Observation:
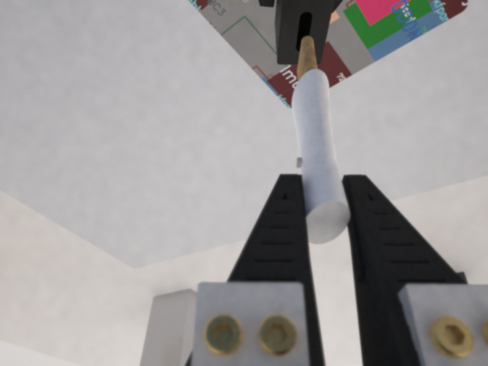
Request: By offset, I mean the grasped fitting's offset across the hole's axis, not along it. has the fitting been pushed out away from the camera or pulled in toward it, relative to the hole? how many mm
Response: pulled in toward the camera, 1.5 mm
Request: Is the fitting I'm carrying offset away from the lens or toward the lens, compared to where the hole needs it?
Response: It's offset toward the lens.
